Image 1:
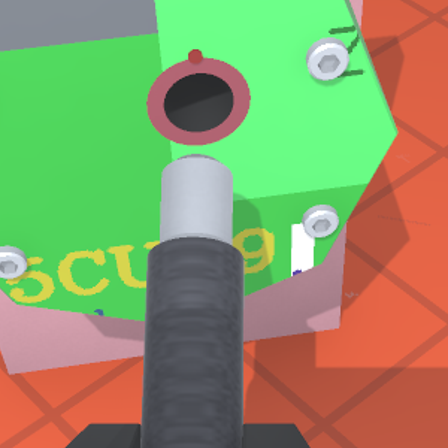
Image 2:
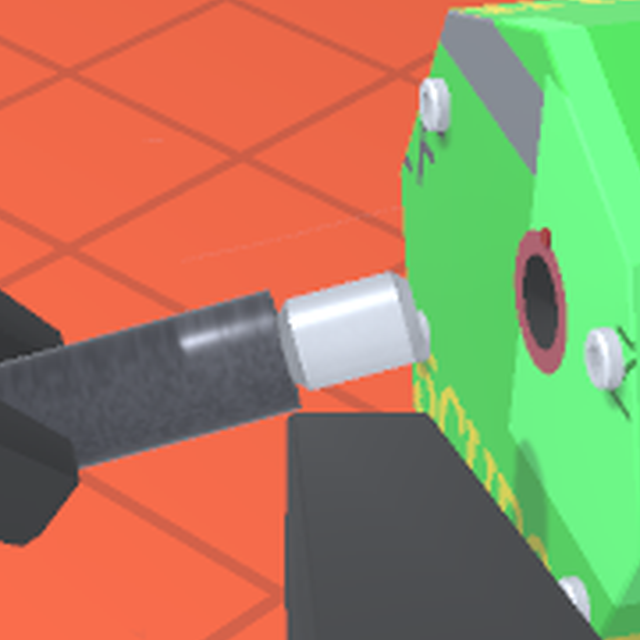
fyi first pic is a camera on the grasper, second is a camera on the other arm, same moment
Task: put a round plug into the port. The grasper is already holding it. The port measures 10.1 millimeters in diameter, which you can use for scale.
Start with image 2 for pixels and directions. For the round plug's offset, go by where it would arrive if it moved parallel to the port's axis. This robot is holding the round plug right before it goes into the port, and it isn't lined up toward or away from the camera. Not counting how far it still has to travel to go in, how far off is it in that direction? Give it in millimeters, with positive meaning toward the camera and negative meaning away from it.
-2.0 mm
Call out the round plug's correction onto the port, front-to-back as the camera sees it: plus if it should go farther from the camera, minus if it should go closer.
-2.0 mm
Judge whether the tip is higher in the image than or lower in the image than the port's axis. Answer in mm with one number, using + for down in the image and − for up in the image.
-0.5
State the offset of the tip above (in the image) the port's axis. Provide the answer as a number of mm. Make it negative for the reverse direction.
0.5
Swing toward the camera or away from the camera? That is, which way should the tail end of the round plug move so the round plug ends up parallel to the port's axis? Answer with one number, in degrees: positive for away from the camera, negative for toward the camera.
-17
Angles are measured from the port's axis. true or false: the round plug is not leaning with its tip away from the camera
true
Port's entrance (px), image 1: [198, 103]
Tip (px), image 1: [197, 167]
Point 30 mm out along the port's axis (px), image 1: [230, 253]
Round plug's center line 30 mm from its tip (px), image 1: [193, 373]
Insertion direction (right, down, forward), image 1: [-0.16, -0.81, 0.56]
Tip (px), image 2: [417, 312]
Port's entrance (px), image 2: [540, 302]
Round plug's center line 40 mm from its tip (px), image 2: [41, 415]
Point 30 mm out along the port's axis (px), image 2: [258, 338]
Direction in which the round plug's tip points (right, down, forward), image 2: [0.96, -0.26, -0.08]
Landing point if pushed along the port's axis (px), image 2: [533, 297]
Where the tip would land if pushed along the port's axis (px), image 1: [185, 108]
